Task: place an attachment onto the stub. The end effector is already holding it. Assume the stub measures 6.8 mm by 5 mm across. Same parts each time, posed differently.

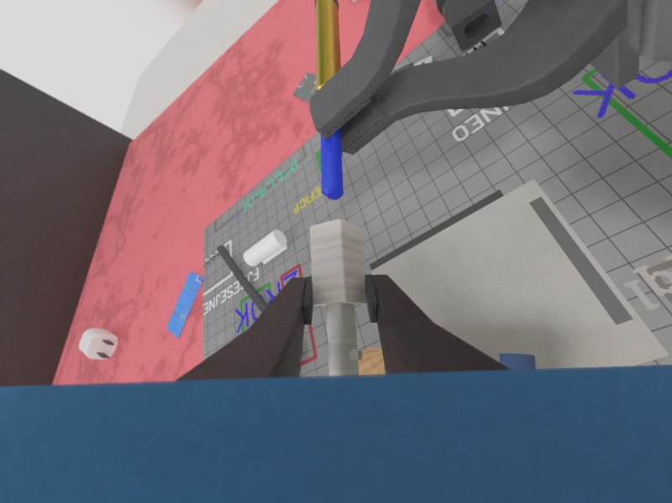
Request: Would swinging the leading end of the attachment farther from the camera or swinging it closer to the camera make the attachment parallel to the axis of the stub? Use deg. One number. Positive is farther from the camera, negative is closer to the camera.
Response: 7.0
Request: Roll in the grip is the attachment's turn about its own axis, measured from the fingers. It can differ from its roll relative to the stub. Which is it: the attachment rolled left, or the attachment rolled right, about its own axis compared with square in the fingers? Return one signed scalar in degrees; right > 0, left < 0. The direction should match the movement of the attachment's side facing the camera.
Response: -31.3
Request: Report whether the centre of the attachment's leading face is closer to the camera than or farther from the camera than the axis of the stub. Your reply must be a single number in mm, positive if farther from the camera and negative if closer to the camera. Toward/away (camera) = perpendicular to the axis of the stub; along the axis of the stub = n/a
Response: 1.1
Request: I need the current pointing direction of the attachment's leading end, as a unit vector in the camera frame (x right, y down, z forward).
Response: [-0.05, -0.97, 0.24]

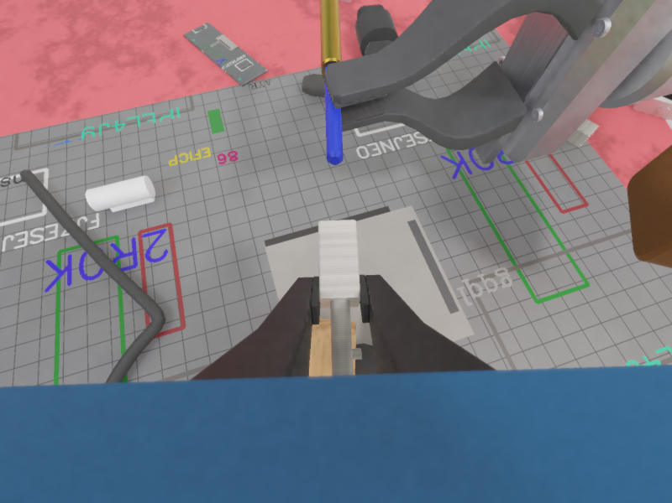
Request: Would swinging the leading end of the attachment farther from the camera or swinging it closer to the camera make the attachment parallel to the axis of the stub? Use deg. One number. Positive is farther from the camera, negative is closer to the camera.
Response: 0.0
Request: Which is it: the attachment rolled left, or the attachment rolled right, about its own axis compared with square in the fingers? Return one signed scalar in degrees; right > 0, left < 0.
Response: 0.0
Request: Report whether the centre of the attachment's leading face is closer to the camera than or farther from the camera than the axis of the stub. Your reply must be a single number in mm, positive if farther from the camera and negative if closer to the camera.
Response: 0.0
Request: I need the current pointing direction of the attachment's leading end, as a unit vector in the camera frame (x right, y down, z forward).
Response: [-0.03, -0.93, 0.35]

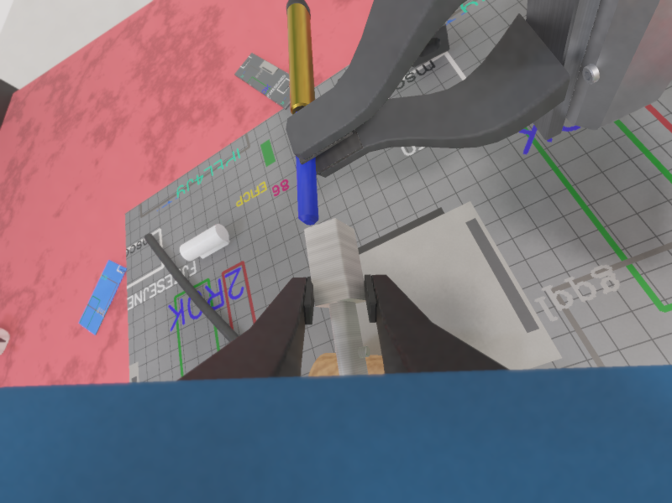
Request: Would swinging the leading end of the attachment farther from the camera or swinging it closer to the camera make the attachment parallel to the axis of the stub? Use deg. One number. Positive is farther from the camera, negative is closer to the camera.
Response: -0.7
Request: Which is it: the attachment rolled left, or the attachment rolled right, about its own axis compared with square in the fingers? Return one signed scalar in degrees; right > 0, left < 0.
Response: -27.2
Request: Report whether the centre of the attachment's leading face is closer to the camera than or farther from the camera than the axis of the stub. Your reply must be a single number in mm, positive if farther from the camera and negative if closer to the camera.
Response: -2.9
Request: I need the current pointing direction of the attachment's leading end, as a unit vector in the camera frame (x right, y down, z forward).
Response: [-0.16, -0.94, 0.29]

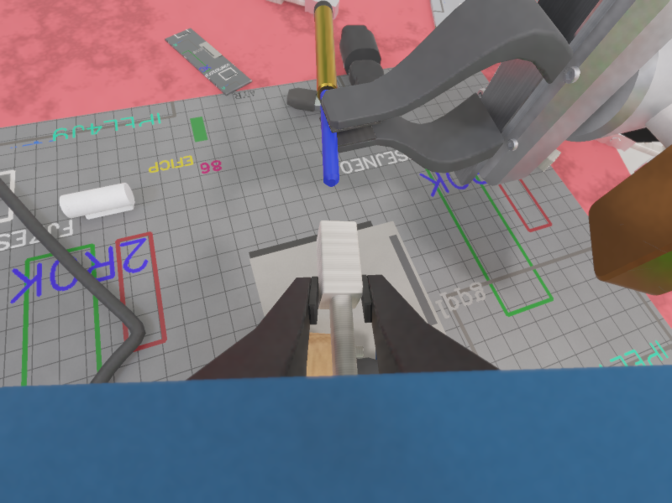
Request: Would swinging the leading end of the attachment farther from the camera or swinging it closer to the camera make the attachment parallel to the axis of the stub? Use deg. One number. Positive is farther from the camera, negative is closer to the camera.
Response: -7.2
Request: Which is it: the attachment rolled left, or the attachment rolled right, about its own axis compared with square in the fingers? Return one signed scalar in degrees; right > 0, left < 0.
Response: 9.4
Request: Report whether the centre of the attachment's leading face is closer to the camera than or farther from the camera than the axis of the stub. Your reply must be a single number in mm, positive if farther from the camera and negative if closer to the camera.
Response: -3.7
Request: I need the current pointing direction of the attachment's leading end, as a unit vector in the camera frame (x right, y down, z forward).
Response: [-0.06, -0.88, 0.48]

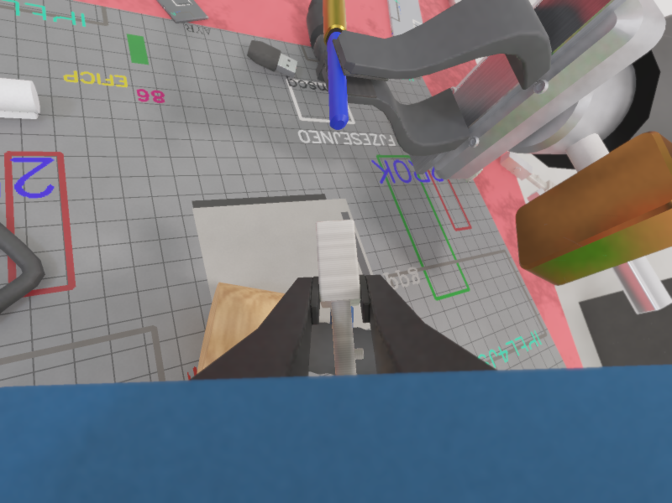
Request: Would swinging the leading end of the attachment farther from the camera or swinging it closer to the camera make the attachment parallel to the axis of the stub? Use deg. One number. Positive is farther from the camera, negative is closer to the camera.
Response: 3.4
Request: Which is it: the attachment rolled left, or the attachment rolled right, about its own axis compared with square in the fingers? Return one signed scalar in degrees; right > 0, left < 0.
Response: 0.1
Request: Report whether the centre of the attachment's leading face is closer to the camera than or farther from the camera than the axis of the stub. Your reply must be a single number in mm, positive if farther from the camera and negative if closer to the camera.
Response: 3.6
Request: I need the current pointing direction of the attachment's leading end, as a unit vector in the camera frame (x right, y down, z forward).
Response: [-0.07, -0.95, 0.30]

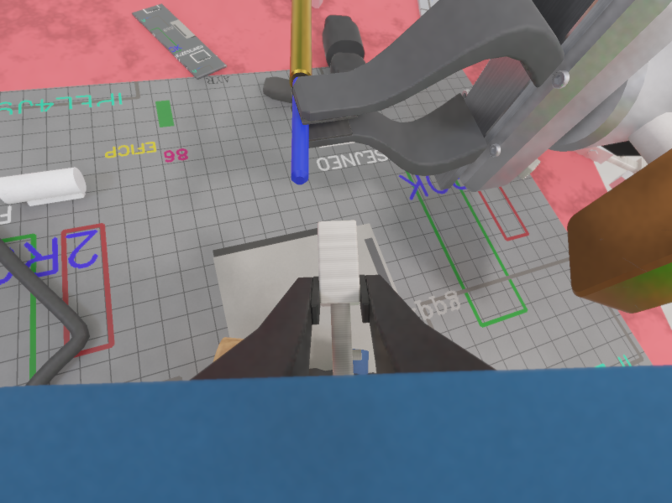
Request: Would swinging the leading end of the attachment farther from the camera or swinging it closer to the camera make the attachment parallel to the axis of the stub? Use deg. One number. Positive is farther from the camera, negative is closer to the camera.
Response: 7.6
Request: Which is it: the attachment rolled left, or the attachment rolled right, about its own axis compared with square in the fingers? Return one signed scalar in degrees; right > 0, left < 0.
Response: 0.0
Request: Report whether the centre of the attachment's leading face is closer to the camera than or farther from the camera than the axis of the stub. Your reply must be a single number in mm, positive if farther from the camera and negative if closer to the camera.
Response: 1.1
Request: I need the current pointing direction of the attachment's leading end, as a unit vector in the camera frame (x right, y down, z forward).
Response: [-0.04, -0.97, 0.23]
